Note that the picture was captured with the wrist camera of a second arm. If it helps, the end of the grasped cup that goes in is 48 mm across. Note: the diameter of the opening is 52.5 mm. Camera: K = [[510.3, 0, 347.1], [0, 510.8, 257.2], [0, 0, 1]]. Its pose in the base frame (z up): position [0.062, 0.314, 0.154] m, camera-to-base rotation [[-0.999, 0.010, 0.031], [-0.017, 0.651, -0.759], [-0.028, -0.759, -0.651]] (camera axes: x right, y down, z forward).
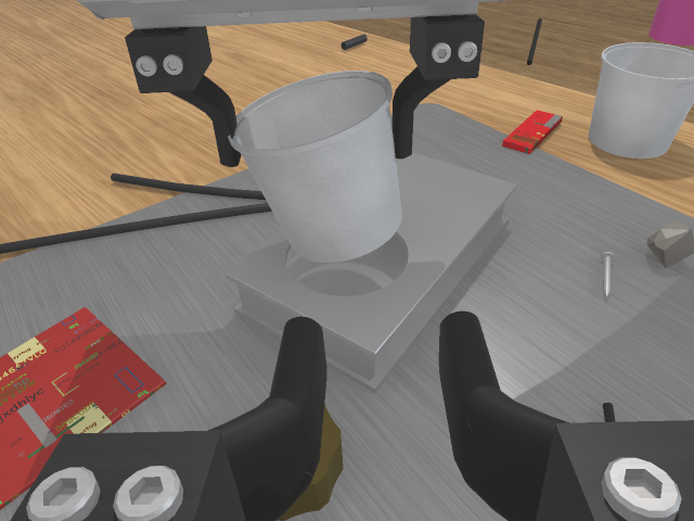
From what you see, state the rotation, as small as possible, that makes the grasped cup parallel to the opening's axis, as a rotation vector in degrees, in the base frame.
[-1, -13, 0]
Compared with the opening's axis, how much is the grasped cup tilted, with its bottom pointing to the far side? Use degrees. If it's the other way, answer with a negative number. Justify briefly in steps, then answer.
If it were straight, the grasped cup would be seen about 53° from end-on
It's seen about 56° from end-on
Its rear end leans 56 - 53 = 3° to the far side, so its bottom points to the near side
Final answer: -3
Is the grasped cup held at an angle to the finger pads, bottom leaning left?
No
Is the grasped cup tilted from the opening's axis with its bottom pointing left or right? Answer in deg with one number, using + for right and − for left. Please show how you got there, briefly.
Bottom at [345, 224]
50 mm back along its center line: [309, 112]
If it were straight, that would be at [340, 110]
The difference has a component of 31.5 px left
At about 2.83 px/mm, that's 31.5 / 2.83 = 11.1 mm
Its rear end leans asin(11.1 / 50) = 13° that way, so its bottom points right
Final answer: 13
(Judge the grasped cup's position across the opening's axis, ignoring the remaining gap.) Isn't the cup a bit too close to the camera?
No
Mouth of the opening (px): [346, 252]
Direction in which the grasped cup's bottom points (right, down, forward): [0.25, 0.75, 0.61]
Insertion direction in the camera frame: [0.03, 0.76, 0.65]
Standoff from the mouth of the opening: 13.0 mm
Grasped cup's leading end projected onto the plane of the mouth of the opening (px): [346, 248]
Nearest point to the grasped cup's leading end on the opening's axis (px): [346, 228]
